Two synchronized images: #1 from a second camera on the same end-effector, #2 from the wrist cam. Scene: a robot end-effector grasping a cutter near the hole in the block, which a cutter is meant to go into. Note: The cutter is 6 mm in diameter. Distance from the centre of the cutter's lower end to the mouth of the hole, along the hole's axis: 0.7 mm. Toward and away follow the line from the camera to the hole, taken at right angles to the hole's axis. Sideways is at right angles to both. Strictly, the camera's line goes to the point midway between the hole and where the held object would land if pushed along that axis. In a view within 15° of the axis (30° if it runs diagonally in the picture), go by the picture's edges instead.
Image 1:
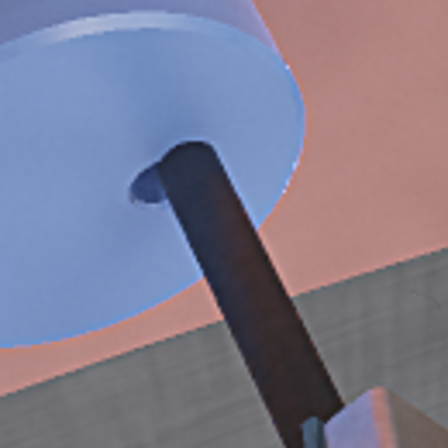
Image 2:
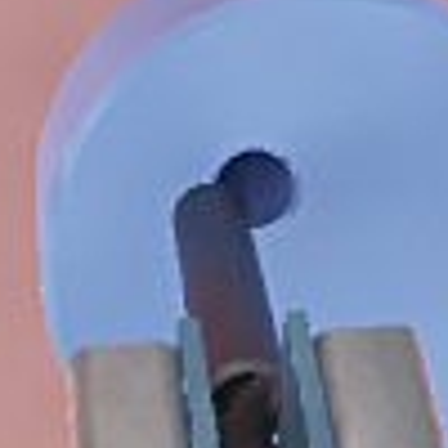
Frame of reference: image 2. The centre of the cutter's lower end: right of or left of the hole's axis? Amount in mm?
Left, 4 mm

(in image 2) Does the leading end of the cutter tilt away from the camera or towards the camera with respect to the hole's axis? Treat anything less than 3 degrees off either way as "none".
none

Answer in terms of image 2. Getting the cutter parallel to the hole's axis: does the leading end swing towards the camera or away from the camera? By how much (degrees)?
Away, 1 degree

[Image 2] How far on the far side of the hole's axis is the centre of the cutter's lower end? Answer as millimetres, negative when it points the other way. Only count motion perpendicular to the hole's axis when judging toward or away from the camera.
0

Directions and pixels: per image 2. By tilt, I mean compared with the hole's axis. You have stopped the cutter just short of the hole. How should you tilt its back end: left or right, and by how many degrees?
Right, 3°

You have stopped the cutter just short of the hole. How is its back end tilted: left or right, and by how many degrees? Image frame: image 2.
Left, 3°
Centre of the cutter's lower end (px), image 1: (184, 159)
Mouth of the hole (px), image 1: (166, 184)
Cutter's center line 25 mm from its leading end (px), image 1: (283, 361)
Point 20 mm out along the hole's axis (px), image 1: (239, 347)
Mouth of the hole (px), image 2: (255, 191)
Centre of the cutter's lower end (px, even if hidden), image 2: (209, 215)
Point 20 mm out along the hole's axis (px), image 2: (289, 268)
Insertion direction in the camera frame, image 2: [-0.09, -0.46, 0.88]
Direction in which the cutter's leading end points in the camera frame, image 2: [-0.05, -0.49, 0.87]
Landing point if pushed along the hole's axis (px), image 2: (208, 213)
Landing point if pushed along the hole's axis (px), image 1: (181, 154)
